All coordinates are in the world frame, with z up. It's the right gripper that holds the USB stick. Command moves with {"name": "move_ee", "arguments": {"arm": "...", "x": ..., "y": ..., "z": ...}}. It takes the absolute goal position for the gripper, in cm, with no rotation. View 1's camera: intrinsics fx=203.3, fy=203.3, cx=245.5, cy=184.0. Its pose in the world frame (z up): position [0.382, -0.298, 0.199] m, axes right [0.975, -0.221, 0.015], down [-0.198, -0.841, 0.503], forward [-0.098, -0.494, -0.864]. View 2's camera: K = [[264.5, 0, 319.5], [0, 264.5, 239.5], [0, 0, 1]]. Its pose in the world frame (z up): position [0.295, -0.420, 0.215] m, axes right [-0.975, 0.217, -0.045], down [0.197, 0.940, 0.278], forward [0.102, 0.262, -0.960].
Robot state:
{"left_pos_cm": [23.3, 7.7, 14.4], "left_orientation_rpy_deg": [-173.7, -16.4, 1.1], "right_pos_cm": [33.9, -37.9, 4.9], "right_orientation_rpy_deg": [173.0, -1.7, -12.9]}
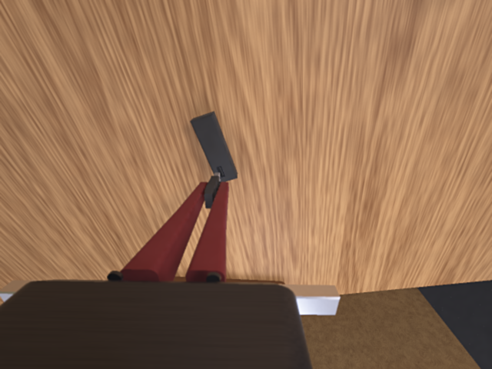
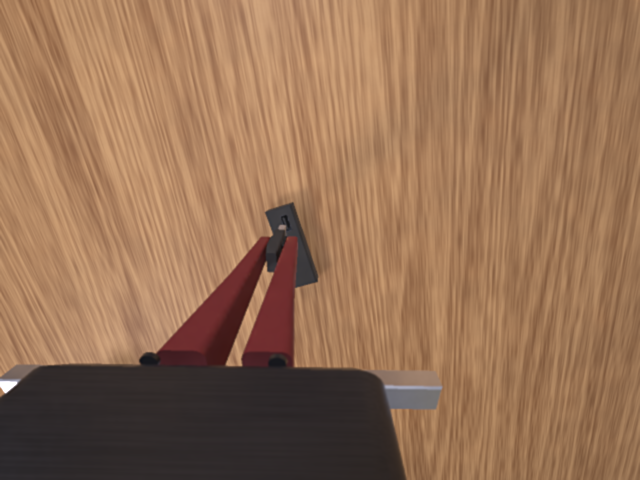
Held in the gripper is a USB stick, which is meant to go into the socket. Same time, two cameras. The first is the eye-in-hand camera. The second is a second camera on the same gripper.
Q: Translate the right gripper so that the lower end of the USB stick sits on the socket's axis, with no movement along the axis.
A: {"name": "move_ee", "arguments": {"arm": "right", "x": 33.9, "y": -38.2, "z": 4.9}}
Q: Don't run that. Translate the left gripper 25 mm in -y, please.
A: {"name": "move_ee", "arguments": {"arm": "left", "x": 23.3, "y": 5.2, "z": 14.4}}
